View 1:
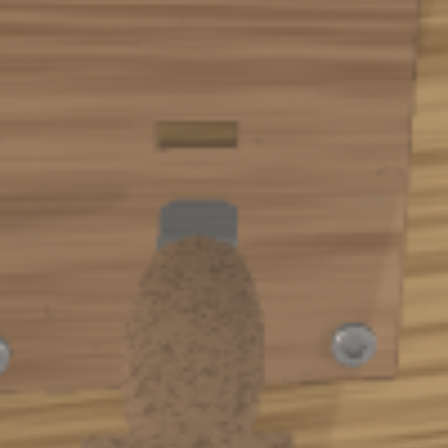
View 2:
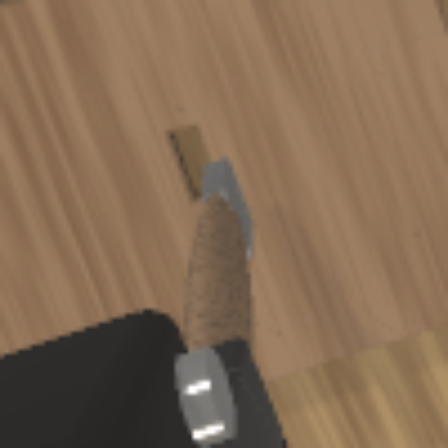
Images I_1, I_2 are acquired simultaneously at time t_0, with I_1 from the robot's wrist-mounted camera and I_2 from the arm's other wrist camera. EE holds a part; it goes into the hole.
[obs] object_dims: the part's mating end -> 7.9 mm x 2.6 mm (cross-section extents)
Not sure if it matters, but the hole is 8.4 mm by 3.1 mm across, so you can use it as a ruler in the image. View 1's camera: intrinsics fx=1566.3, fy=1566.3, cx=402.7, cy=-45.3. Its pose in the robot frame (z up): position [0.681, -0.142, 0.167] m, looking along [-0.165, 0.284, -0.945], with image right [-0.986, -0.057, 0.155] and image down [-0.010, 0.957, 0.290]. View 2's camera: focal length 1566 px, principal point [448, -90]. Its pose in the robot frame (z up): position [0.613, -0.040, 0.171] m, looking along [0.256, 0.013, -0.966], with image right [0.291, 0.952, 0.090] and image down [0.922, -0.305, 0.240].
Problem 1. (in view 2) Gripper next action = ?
Tilt the part's rear end 2.7 deg towards the camera, pivoting on its tip. Move the part 4.0 mm left and 2.0 mm away from the camera. Then guide it straight in.
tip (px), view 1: [199, 207]
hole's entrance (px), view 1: [198, 137]
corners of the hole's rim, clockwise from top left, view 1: [159, 124], [237, 124], [236, 149], [159, 150]
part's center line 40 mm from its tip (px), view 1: [190, 424]
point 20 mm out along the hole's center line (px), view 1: [204, 219]
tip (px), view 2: [229, 181]
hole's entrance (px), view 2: [194, 164]
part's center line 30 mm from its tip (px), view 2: [219, 336]
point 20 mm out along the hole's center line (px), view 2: [181, 244]
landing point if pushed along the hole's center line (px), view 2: [232, 151]
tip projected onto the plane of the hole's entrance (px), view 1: [197, 174]

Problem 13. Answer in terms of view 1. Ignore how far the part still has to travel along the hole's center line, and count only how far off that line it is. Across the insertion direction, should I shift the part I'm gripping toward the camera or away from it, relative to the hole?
I should shift it toward the camera.

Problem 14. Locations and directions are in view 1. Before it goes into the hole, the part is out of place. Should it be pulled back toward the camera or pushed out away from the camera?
Pulled back

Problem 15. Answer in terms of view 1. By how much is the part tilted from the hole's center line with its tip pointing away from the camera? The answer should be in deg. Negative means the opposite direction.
+0.3
